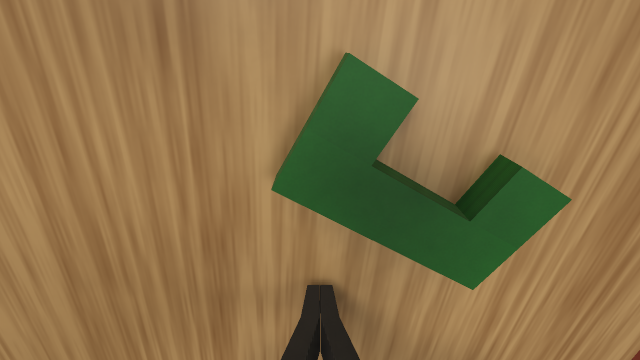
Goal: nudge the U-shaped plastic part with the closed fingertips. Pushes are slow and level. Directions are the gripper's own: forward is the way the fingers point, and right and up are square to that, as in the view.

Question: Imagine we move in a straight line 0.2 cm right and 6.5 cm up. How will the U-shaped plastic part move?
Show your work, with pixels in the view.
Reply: The push goes from [319, 302] to [324, 170].
In the view, it goes mostly up.
The center of mass is at [411, 194].
The push's line passes left of the center of mass.
Pushing up, left of the center of mass, turns it clockwise.
Answer: It slides, and turns clockwise by about 25° (seen from above).
